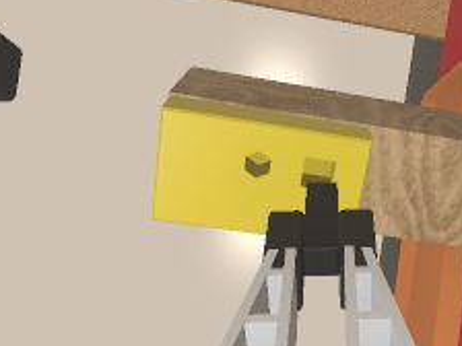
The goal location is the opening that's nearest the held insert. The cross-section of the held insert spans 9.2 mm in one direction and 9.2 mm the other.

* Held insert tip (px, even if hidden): [322, 194]
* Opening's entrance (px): [318, 174]
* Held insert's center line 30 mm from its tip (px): [321, 254]
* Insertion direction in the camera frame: [-0.09, -0.34, 0.93]
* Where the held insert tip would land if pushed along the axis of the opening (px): [321, 183]
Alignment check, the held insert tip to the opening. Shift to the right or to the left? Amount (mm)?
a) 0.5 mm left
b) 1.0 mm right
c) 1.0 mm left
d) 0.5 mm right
c
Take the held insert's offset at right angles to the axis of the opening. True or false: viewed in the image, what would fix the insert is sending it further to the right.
False
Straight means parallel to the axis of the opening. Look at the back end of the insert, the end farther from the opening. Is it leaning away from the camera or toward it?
Away
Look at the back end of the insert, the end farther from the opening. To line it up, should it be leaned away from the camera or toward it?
Toward it
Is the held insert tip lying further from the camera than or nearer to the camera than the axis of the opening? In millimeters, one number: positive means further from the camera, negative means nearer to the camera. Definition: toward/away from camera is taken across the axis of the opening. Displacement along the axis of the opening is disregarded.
3.4
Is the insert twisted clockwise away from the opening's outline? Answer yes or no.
No
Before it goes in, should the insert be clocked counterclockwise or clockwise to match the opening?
clockwise
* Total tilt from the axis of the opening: 11°
